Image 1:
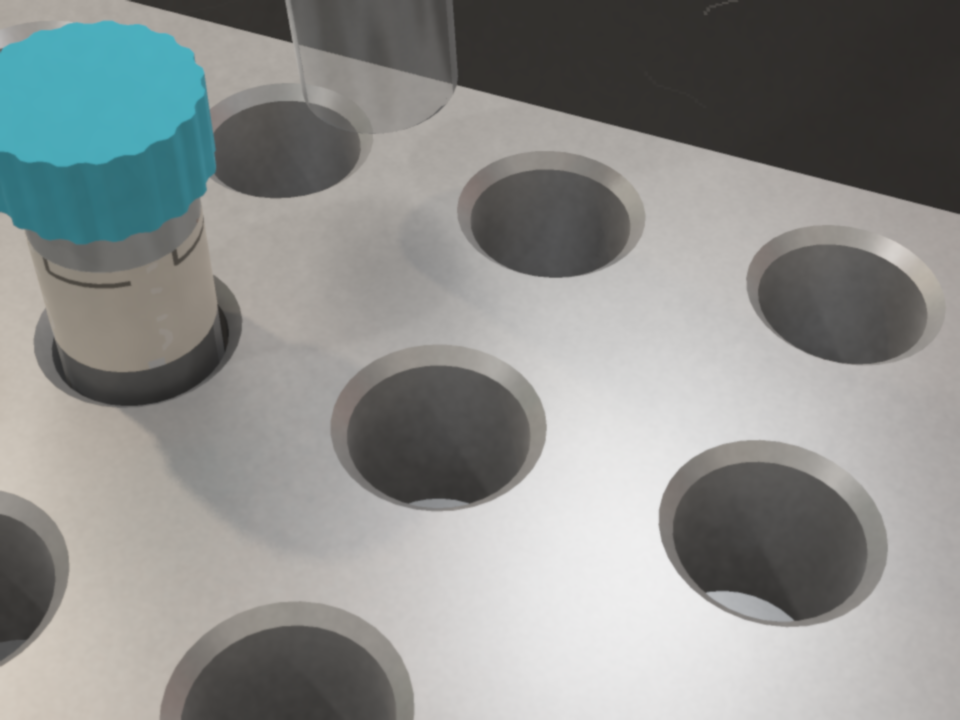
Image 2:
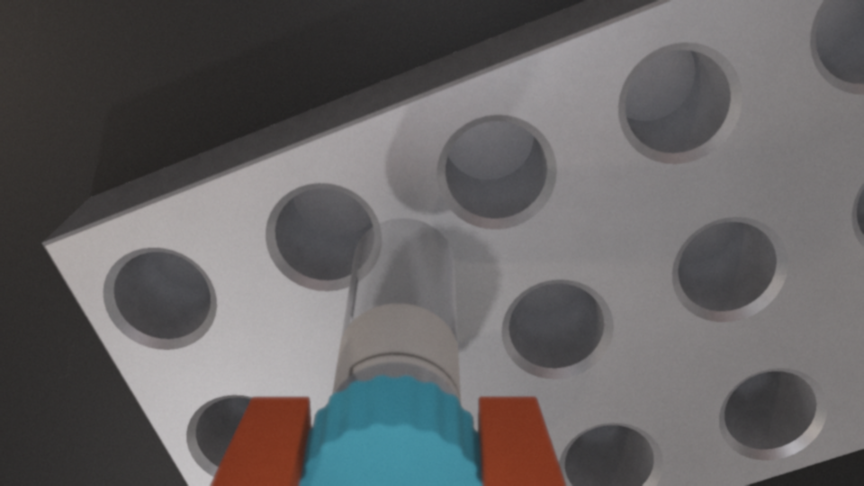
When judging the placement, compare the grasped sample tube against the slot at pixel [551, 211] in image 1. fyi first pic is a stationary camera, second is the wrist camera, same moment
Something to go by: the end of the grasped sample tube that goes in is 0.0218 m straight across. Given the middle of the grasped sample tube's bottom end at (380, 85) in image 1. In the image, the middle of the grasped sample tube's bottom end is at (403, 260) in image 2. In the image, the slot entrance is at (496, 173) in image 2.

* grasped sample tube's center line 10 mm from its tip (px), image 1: (373, 28)
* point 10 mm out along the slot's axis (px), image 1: (555, 159)
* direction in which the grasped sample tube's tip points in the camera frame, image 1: [0.04, 0.61, 0.79]
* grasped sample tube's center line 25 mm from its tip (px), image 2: (400, 323)
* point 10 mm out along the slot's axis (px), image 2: (499, 187)
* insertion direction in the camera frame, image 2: [0.00, -0.38, 0.93]
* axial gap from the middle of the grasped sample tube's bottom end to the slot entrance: 19 mm
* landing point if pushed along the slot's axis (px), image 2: (406, 228)
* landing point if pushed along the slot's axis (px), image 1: (383, 189)

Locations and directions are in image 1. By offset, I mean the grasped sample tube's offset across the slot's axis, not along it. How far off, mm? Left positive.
25 mm

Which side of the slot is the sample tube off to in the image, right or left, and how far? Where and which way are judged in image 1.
Left, 25 mm

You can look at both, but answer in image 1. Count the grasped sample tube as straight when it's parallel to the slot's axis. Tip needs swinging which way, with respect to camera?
Toward the camera.

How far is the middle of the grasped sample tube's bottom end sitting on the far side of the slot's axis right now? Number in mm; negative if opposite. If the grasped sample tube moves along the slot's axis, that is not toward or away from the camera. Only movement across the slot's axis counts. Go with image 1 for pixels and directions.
+4

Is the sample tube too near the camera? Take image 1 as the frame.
No

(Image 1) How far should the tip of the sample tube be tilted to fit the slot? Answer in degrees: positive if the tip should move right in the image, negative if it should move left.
-3.7°

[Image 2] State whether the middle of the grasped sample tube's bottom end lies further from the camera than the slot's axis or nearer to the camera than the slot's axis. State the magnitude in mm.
12 mm further
